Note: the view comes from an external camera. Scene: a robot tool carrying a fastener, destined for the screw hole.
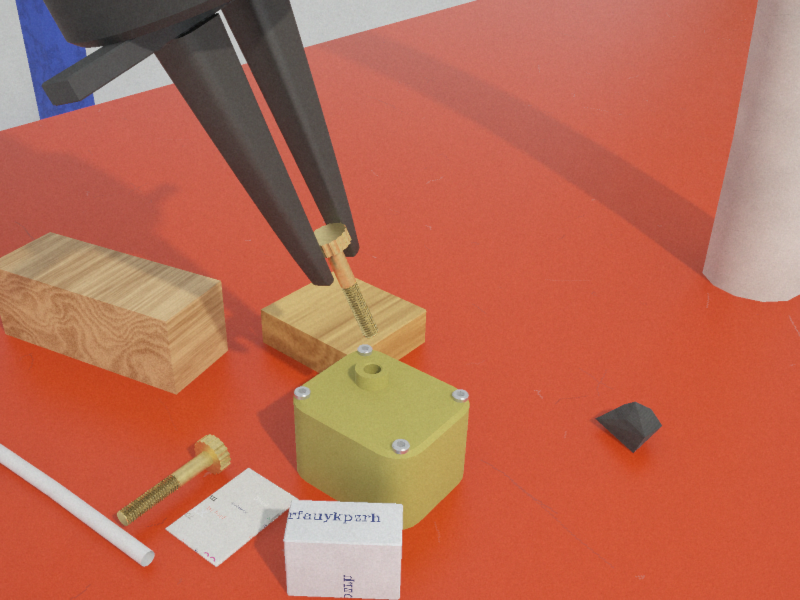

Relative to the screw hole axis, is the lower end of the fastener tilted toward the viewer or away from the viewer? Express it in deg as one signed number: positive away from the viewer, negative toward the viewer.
+2
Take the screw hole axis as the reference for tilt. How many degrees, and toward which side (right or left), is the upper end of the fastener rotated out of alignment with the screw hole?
21° to the left
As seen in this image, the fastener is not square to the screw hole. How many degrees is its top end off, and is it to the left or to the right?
21 degrees, to the left
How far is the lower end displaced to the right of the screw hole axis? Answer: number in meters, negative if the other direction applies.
-0.0005
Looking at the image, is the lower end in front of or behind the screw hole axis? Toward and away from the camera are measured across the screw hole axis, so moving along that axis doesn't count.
behind
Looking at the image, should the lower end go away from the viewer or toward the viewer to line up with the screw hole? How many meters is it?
0.0042 m toward
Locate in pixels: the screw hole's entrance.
(372, 368)
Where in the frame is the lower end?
(371, 333)
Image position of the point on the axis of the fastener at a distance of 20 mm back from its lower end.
(351, 289)
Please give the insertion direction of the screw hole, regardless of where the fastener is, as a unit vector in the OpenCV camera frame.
[-0.03, 0.85, 0.52]
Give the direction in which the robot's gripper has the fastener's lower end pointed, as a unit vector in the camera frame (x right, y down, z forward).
[0.33, 0.79, 0.52]
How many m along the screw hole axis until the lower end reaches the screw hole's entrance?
0.0123 m
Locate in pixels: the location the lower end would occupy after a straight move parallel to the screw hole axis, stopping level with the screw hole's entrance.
(370, 361)
